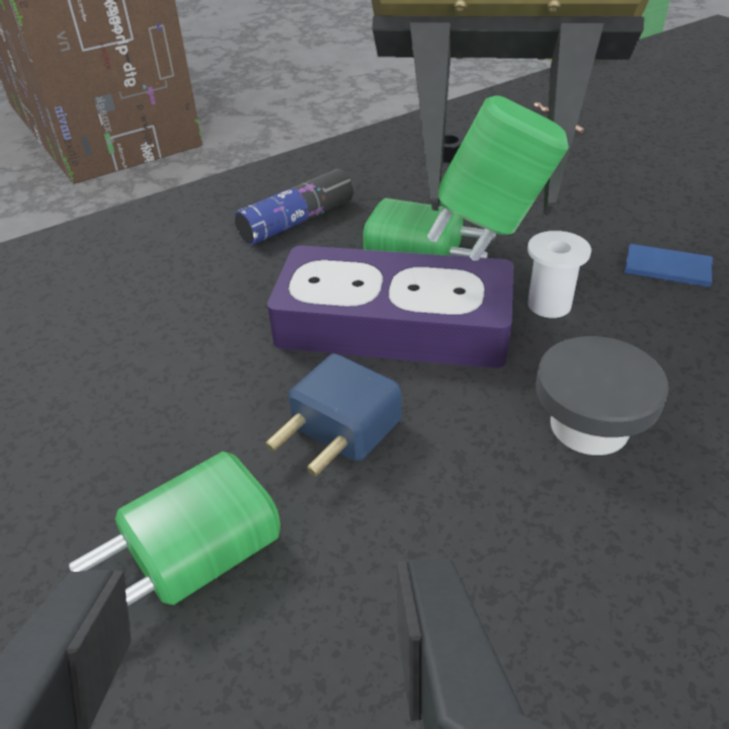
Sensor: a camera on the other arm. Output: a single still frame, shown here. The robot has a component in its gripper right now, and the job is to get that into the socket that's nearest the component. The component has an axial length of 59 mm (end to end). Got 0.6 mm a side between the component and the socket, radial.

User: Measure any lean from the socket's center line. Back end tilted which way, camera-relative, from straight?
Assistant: Away from the camera.
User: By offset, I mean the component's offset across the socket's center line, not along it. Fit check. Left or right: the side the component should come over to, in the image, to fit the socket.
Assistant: Left
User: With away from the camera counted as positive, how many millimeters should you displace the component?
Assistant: -7.2 mm
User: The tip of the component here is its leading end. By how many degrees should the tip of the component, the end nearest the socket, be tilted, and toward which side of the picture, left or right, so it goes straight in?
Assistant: 25° to the right
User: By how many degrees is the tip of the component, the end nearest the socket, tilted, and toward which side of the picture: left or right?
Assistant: 25° to the left
